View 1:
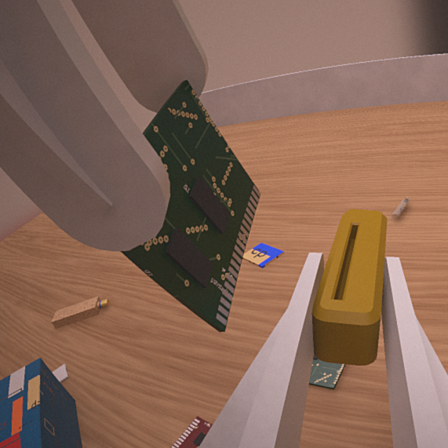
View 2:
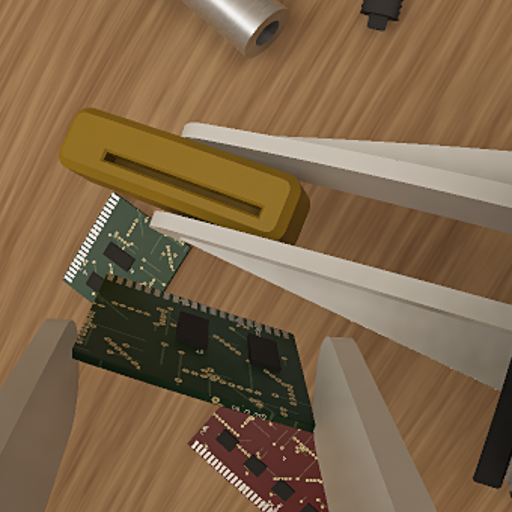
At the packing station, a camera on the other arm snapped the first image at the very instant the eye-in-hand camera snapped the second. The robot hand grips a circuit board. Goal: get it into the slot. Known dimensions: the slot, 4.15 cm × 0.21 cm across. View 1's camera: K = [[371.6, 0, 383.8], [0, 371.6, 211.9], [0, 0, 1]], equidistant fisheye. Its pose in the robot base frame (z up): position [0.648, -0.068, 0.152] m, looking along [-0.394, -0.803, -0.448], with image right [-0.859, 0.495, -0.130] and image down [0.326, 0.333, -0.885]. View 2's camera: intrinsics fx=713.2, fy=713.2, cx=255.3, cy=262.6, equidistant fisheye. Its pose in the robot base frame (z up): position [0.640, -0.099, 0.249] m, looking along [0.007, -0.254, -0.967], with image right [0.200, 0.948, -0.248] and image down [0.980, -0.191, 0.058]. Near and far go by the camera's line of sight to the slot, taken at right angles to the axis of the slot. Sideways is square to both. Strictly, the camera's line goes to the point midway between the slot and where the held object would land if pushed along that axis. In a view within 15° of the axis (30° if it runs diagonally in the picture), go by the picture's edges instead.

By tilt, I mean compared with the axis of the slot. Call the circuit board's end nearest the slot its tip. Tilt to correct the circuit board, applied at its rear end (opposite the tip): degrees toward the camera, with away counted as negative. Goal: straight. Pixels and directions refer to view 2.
-27°
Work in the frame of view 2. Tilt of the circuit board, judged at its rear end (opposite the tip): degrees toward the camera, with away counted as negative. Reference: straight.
27°
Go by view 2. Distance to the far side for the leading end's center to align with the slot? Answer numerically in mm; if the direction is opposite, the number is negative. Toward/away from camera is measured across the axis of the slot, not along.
+22.3
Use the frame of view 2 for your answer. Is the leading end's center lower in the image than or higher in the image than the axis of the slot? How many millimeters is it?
21.3 mm lower
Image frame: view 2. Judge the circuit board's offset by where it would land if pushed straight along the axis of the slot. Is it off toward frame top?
No
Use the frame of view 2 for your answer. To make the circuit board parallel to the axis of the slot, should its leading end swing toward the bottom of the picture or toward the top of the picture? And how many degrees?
15 degrees down
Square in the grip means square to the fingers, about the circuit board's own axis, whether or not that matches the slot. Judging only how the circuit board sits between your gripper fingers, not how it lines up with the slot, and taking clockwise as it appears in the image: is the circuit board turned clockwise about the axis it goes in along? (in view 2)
Yes
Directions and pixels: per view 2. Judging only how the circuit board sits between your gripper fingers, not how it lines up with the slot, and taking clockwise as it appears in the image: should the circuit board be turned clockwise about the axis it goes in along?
No
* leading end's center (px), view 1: [241, 255]
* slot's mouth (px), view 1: [348, 254]
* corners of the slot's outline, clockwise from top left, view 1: [352, 223], [358, 223], [342, 298], [333, 297]
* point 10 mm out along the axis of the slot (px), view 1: [349, 223]
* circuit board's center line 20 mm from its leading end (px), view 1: [193, 199]
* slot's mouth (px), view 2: [178, 181]
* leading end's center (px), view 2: [200, 307]
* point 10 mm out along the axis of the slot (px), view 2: [163, 169]
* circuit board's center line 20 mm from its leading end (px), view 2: [197, 346]
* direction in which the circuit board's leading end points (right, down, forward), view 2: [-0.05, -0.30, 0.95]
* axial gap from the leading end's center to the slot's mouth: 8.5 mm
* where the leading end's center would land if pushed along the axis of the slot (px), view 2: [212, 310]
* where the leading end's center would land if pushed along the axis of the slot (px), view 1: [245, 283]
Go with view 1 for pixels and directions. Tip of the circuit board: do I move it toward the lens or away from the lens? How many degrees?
Toward the lens, 20°
